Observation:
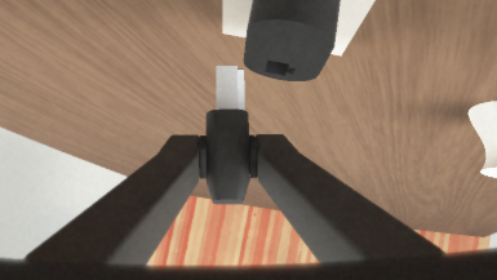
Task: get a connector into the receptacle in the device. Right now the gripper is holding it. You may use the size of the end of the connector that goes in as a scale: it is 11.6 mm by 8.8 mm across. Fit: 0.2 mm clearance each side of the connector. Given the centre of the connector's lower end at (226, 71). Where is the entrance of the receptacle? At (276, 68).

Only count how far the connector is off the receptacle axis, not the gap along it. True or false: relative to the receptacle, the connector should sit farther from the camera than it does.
False
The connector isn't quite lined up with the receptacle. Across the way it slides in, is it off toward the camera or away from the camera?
away
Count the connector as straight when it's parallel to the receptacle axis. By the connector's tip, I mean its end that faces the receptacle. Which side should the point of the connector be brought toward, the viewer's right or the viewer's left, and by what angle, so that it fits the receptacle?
The viewer's right, 11.7°
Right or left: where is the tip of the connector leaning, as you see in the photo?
left
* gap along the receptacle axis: 3 mm
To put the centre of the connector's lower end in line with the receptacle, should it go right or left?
right
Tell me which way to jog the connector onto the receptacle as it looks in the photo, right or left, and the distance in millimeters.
Right, 16 millimeters
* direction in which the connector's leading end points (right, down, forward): [-0.01, -0.94, 0.33]
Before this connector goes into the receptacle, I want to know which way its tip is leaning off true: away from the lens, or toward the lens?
Away from the lens
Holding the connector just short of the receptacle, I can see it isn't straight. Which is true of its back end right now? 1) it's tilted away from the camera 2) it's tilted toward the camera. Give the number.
2
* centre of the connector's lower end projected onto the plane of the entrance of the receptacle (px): (228, 62)
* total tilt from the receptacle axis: 12.3°
